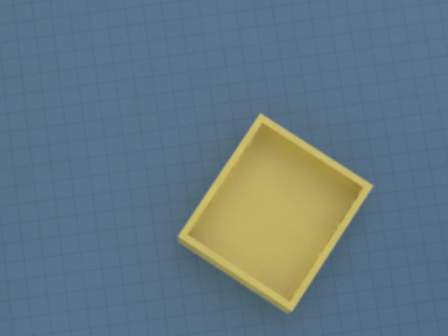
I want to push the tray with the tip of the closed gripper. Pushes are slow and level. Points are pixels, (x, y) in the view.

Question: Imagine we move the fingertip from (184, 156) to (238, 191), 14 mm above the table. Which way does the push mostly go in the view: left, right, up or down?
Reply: right

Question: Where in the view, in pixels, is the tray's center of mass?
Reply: (273, 215)

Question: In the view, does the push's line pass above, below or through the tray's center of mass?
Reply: Through it

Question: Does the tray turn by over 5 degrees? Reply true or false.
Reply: false
